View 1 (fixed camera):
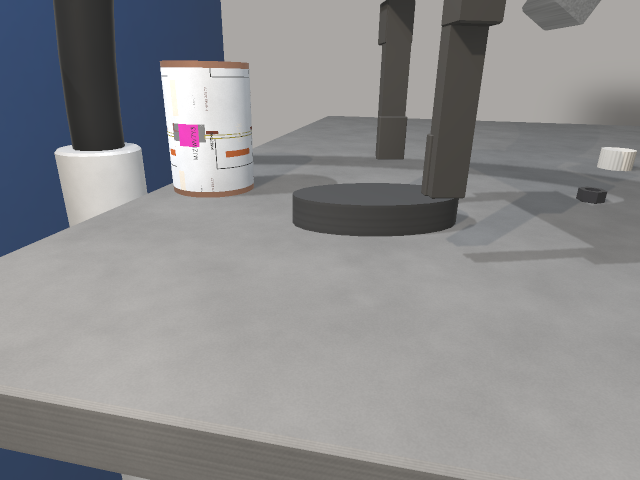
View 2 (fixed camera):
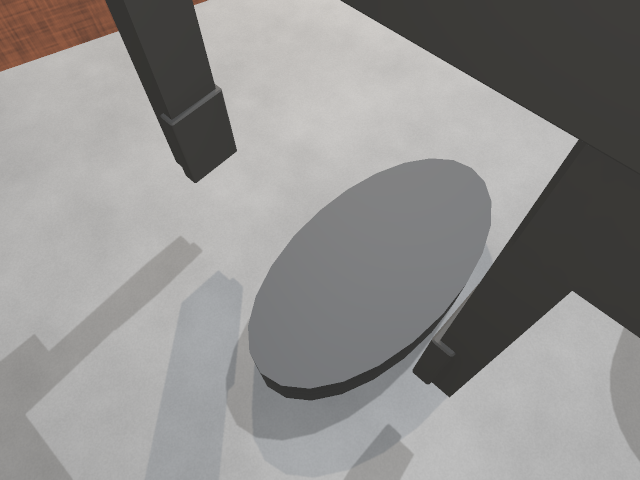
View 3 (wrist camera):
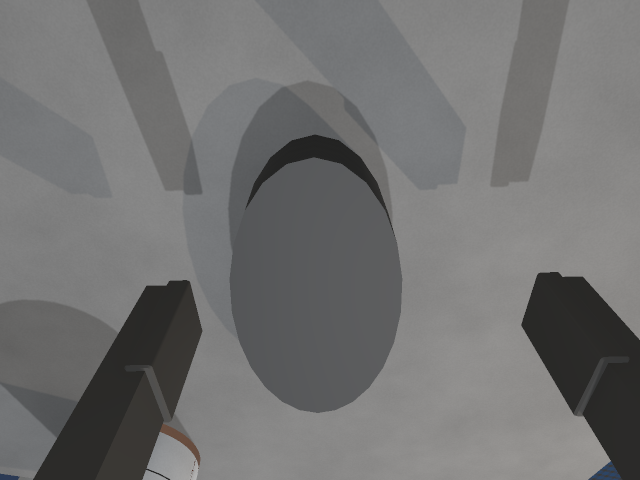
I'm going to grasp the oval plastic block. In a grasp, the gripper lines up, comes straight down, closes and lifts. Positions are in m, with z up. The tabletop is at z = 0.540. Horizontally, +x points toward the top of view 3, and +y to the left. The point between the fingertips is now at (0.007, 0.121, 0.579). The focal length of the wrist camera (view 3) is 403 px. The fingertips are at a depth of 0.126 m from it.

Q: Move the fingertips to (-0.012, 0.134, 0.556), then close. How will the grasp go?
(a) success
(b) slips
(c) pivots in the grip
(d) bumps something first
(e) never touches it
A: a

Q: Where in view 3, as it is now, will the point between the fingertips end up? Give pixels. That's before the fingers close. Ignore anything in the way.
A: (320, 301)

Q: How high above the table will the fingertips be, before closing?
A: 0.016 m

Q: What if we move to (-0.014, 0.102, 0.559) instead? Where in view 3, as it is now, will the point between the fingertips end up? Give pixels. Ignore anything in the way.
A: (402, 311)

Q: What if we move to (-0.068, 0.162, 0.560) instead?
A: (258, 401)

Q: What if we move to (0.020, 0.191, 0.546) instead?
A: (163, 214)

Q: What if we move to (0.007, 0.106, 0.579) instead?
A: (408, 303)

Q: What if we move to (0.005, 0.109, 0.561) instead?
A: (389, 273)
